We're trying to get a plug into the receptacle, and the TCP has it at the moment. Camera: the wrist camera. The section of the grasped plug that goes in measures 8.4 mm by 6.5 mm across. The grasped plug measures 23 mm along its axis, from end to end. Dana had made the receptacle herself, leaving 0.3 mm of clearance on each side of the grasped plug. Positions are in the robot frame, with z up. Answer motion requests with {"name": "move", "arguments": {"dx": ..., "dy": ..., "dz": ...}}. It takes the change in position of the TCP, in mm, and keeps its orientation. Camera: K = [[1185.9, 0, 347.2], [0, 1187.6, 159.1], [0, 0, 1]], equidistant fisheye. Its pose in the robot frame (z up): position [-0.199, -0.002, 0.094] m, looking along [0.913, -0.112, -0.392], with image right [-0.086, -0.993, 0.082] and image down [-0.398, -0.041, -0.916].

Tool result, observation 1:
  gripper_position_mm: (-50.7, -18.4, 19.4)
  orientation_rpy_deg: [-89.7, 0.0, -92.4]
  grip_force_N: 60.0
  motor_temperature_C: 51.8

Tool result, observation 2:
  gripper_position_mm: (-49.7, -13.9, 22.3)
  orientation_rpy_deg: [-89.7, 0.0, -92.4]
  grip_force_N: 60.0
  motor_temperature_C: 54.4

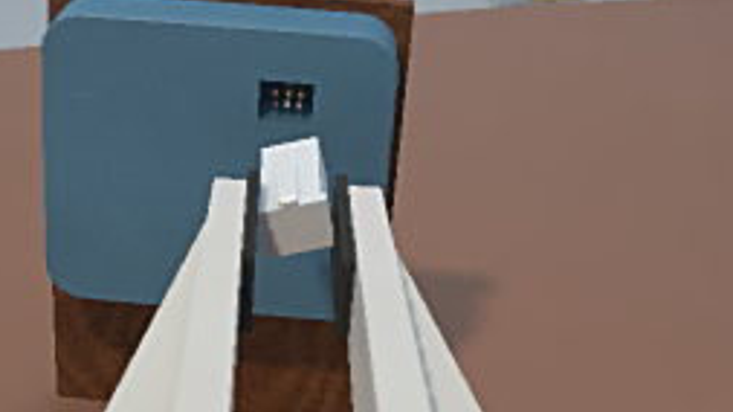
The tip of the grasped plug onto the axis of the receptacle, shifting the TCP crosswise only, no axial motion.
{"name": "move", "arguments": {"dx": 0.3, "dy": 2.8, "dz": 2.5}}
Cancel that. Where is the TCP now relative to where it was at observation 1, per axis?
(1.0, 4.5, 2.9)
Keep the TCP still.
{"name": "move", "arguments": {"dx": 0.0, "dy": 0.0, "dz": 0.0}}
